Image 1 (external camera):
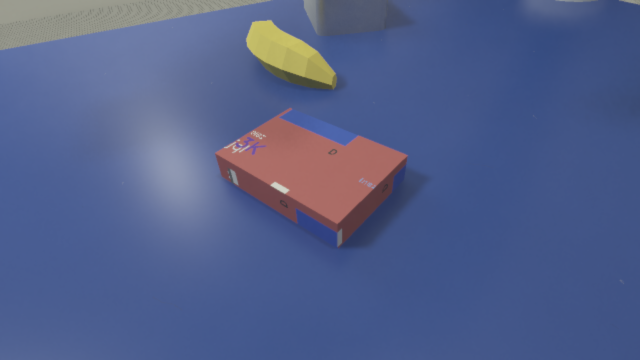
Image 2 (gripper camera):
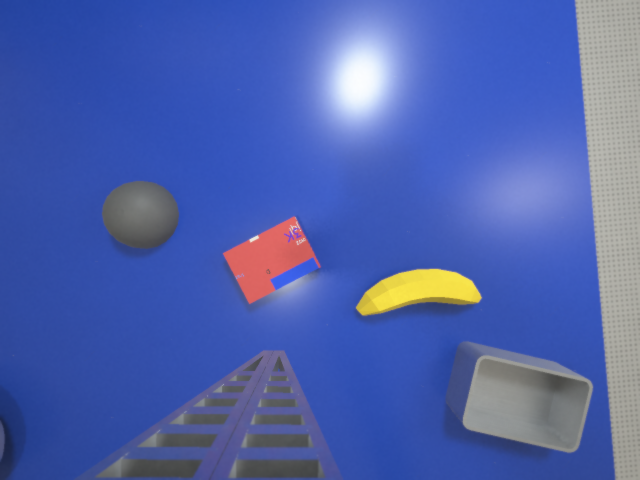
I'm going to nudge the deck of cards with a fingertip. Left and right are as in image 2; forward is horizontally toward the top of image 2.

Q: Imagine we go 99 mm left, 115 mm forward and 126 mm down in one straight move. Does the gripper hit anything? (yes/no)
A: no
